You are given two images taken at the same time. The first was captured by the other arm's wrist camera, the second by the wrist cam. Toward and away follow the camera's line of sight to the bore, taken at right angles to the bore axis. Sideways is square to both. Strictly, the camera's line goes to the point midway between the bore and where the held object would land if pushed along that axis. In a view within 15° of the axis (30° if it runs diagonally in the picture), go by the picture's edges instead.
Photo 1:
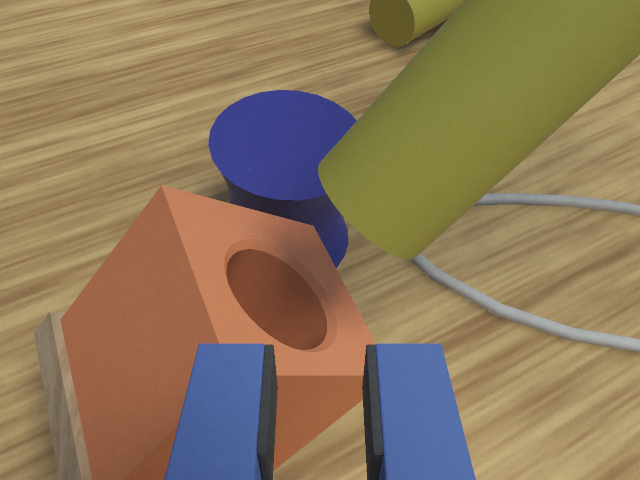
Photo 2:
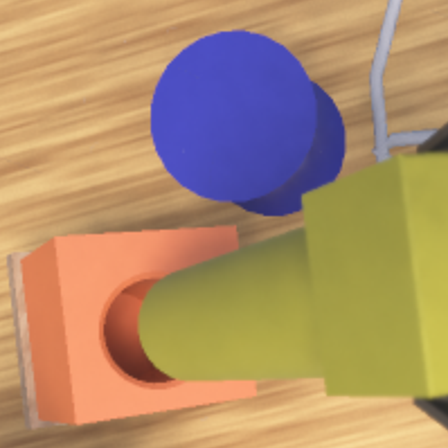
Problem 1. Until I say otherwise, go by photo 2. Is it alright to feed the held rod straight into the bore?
Yes. It's lined up and straight, so push it straight in.

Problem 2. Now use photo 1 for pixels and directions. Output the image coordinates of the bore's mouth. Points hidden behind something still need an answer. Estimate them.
(283, 292)

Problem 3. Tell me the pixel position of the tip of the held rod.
(370, 207)

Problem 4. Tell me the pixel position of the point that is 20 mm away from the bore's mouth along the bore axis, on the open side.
(339, 236)

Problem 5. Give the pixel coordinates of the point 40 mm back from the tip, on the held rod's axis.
(518, 58)

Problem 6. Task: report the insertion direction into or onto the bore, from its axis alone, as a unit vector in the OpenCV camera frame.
[-0.63, 0.64, 0.44]

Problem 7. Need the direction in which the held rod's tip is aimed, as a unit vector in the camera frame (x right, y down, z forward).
[-0.63, 0.64, 0.44]

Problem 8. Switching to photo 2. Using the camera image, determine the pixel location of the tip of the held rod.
(194, 324)

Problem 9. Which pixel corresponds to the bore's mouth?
(158, 330)

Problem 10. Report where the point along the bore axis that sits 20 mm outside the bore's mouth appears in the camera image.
(182, 325)

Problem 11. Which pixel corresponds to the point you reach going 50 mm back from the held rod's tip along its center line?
(274, 309)

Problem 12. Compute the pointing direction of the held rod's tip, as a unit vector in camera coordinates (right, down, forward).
[-0.50, 0.09, 0.86]

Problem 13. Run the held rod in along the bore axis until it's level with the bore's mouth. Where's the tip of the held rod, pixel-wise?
(158, 331)

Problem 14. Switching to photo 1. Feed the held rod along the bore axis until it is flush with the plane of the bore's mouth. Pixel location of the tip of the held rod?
(283, 293)
